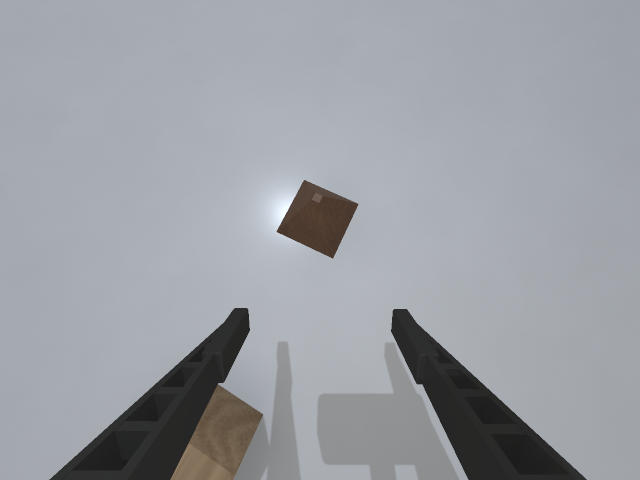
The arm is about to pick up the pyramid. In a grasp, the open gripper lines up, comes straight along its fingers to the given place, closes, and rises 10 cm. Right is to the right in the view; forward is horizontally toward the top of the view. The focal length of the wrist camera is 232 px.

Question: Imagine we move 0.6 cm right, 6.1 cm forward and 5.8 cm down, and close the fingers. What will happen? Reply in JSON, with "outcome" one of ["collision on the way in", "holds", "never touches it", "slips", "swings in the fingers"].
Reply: {"outcome": "slips"}
